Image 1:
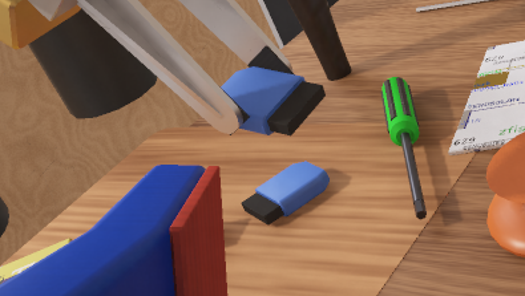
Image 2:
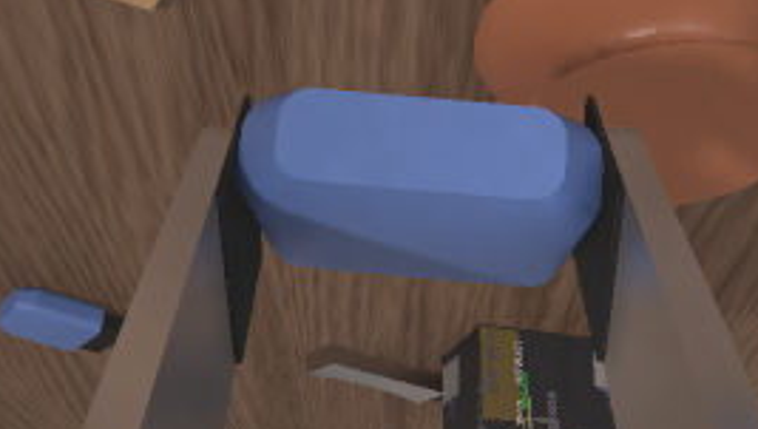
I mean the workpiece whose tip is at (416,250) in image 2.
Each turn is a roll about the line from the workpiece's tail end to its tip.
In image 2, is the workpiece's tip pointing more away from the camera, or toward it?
Away
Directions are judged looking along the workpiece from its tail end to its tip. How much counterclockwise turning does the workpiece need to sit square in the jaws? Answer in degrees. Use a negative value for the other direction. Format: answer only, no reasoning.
5.2
